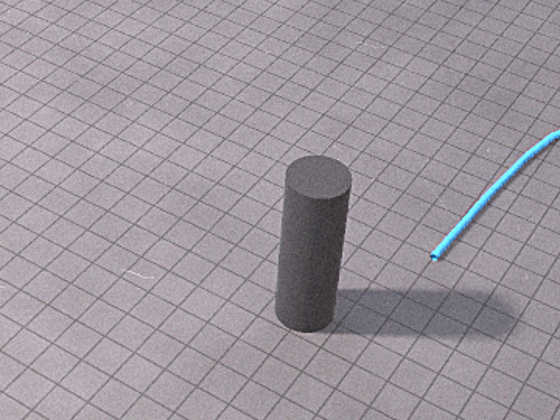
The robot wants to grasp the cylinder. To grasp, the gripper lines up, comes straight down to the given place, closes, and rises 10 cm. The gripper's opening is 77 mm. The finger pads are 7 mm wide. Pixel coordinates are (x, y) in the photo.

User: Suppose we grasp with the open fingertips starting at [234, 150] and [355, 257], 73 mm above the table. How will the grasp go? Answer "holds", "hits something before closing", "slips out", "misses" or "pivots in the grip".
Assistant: slips out
